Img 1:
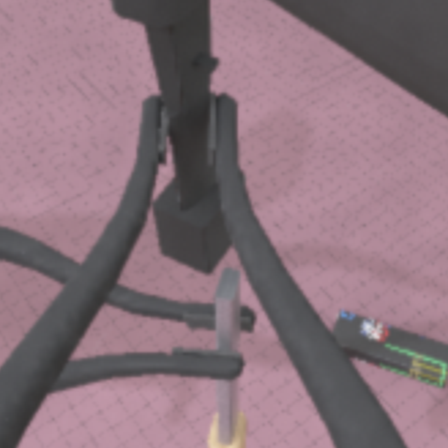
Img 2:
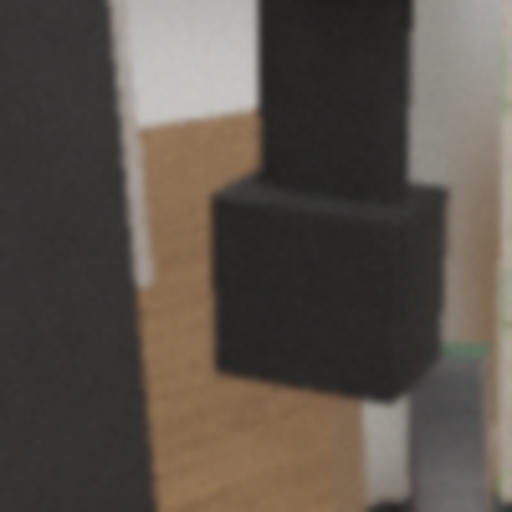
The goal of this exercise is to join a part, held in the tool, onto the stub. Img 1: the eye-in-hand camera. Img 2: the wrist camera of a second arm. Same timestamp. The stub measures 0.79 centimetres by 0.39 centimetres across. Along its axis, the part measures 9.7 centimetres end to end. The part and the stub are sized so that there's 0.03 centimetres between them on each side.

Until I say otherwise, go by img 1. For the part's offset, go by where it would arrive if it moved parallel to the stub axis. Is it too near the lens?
No
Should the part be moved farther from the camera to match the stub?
No
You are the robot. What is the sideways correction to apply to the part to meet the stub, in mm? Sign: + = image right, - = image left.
+4.7 mm
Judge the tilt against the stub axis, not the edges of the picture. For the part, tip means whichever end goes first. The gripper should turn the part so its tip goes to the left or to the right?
So the tip goes to the left.
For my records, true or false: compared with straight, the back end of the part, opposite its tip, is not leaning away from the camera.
True
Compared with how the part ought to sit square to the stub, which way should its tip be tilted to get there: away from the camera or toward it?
Toward it
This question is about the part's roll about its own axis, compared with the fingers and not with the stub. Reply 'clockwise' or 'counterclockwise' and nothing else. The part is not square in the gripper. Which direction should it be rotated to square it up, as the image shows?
counterclockwise
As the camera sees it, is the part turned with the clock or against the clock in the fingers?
with
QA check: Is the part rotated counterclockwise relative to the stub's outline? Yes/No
No
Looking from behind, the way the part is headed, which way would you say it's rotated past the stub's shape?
Clockwise.
